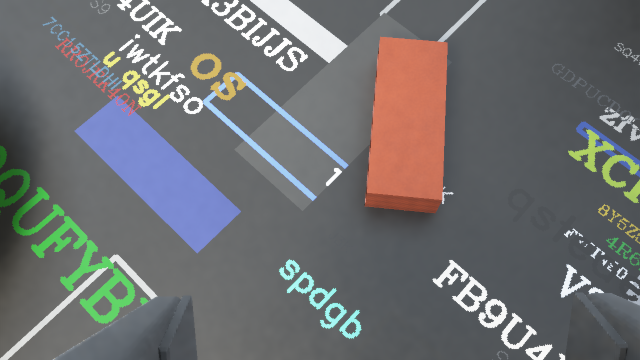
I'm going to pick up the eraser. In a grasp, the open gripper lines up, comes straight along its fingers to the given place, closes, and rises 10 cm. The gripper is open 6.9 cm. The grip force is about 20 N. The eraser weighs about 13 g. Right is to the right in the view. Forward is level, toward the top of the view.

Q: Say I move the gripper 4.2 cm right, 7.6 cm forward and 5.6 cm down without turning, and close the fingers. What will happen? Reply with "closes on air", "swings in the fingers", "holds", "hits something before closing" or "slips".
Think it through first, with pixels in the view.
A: Open fingertips: (380, 116) and (594, 113)
Their height above the table: 1.1 cm
Way in: a finger hits the eraser at (378, 148).
Answer: hits something before closing

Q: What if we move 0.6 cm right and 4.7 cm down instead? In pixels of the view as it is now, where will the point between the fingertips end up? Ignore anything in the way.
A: (387, 358)
